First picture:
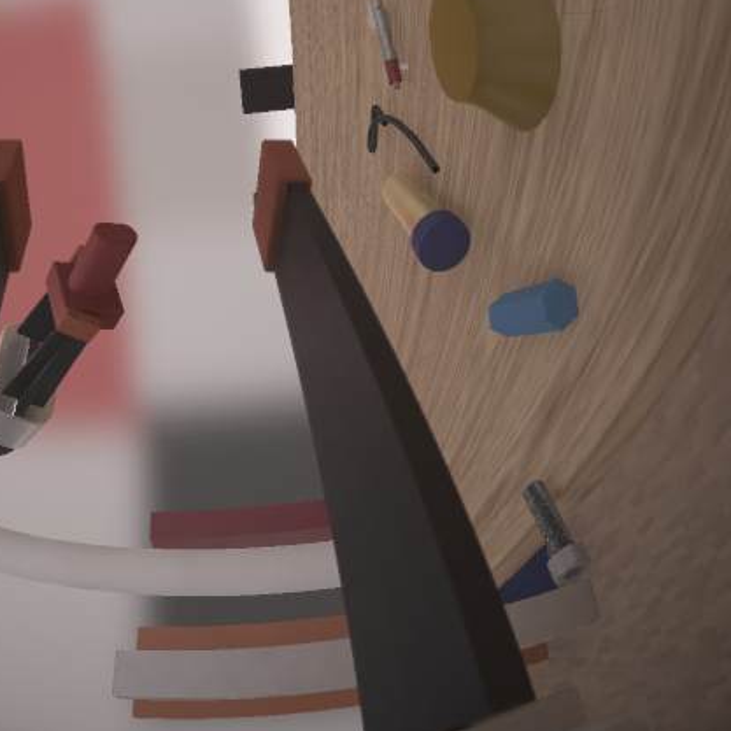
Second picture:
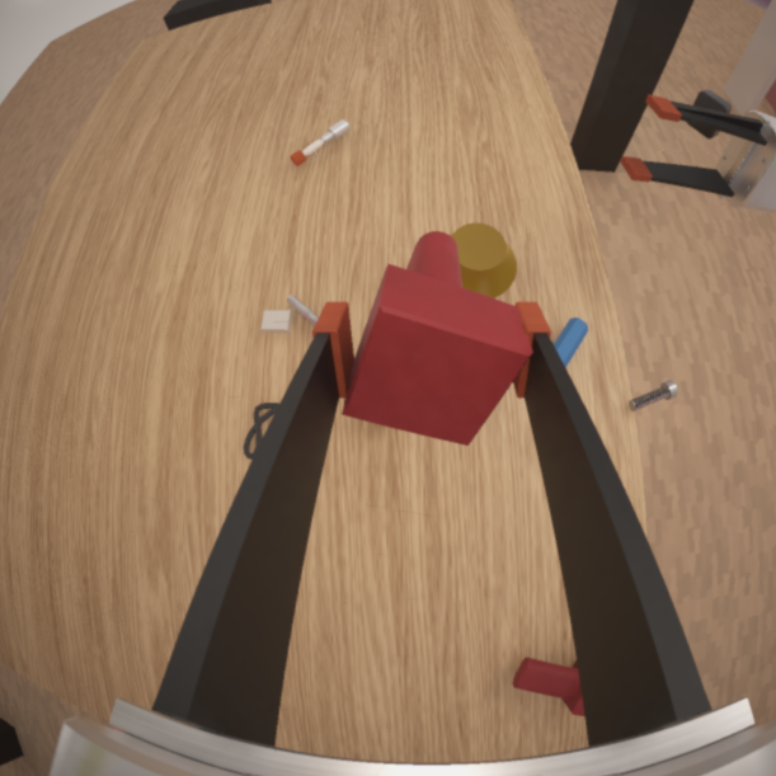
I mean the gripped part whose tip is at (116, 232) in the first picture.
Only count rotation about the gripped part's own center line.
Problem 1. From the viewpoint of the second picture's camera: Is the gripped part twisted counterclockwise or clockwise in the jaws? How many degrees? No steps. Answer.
21 deg clockwise

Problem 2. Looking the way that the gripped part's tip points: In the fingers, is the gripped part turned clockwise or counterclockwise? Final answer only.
Clockwise

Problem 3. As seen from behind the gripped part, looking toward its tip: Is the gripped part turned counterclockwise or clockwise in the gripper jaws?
Clockwise

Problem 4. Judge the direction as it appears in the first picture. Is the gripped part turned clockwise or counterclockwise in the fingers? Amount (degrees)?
21 deg counterclockwise
